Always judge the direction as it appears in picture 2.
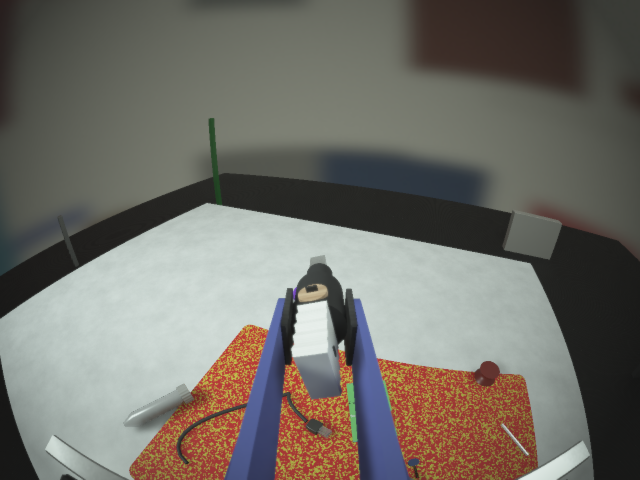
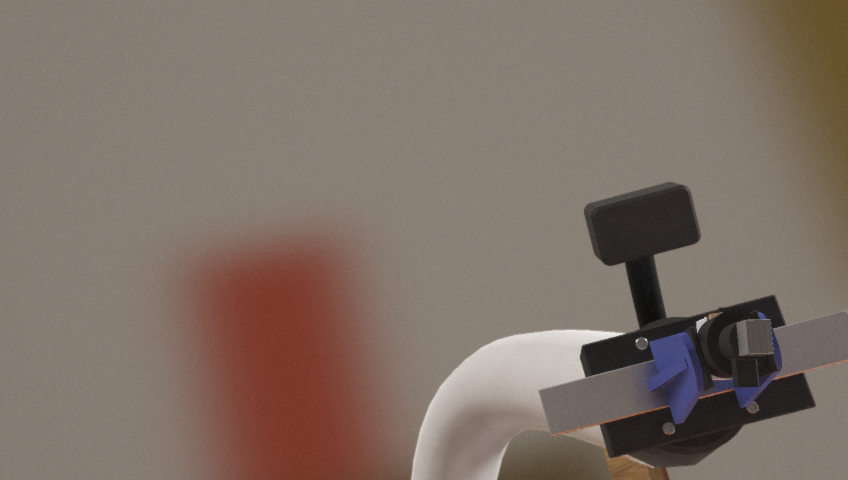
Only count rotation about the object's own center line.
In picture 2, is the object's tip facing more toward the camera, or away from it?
toward
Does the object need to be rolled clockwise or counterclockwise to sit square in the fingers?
counterclockwise
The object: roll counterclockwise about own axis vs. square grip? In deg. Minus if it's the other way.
-13.0
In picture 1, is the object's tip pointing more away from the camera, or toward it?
away
